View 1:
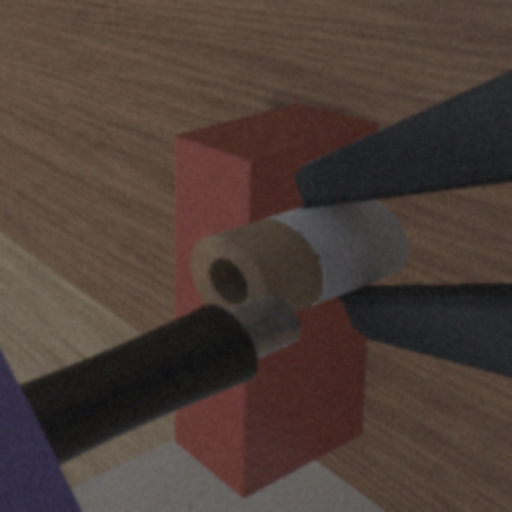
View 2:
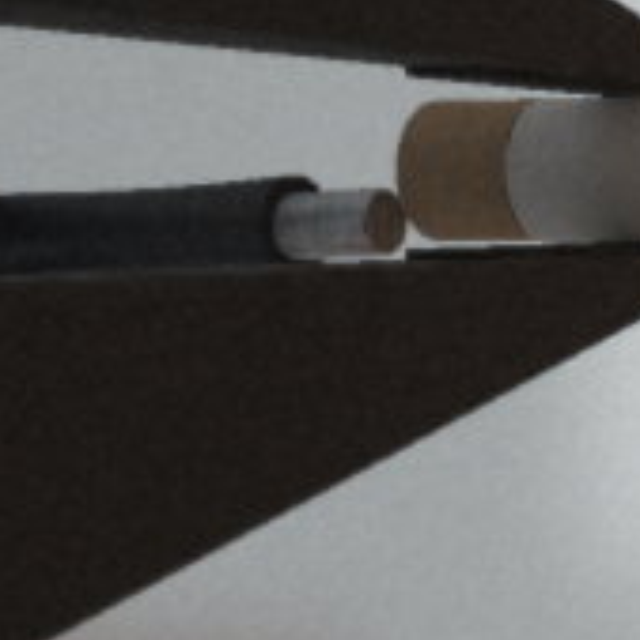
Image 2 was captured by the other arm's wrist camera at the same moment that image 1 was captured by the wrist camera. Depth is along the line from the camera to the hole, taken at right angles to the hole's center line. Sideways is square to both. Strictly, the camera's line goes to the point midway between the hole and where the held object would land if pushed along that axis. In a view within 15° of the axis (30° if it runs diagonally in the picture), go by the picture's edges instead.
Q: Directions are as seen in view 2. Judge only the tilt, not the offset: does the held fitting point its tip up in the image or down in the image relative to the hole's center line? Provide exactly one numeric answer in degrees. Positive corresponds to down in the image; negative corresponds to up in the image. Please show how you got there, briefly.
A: Tip at (386, 222)
30 mm back along its center line: (61, 237)
If it were straight, that would be at (50, 220)
The difference has a component of 17.2 px down in the image
At about 13.09 px/mm, that's 17.2 / 13.09 = 1.3 mm
Its tail end leans asin(1.3 / 30) = 2° that way, so its tip points up in the image
Answer: -2
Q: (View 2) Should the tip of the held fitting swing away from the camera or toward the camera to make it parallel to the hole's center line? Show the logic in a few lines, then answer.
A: Tip at (386, 222)
30 mm back along its center line: (61, 237)
If it were straight, that would be at (50, 220)
The difference has a component of 10.6 px away from the camera
At about 10.28 px/mm, that's 10.6 / 10.28 = 1.0 mm
Its tail end leans asin(1.0 / 30) = 2° that way, so its tip points toward the camera
Answer: away
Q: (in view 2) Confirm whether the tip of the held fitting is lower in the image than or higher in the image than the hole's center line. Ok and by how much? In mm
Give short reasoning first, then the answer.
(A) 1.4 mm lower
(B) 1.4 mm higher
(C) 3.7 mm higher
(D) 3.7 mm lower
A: Tip at (386, 222), hole at (438, 170)
Gap along the axis ≈ 0.3 mm
Pushed straight in, it lands at (389, 222)
Its miss has a component of 51.3 px down in the image
Scale that way ≈ 13.78 px/mm
Offset = 51.3 / 13.78 = 3.7 mm
Answer: D
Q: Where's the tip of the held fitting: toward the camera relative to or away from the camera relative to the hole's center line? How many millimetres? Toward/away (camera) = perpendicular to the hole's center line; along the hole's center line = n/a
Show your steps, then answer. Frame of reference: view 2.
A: View 2: tip at (386, 222), hole at (438, 170)
View 1: tip at (280, 318), hole at (226, 281)
Let g be the gap along the axis, d the offset away from view 2's camera, and s the offset downward in view 2
s ≈ 3.7 mm
In view 2 it looks 3.6 mm out along the axis: 0.82 g - 0.57 d + 0.01 s = 3.6
In view 1 it looks -3.1 mm out along the axis: 0.74 g + 0.66 d + 0.14 s = -3.1
Solving: g = 0.3 mm, d = -5.8 mm
Answer: toward, 5.8 mm
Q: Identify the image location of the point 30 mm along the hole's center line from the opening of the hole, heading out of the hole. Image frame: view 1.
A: (3, 358)
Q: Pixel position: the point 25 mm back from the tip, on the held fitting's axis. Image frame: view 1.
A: (87, 402)
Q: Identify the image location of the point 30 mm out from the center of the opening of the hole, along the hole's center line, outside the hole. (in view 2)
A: (111, 172)
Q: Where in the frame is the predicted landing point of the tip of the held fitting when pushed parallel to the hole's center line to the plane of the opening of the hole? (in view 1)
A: (282, 317)
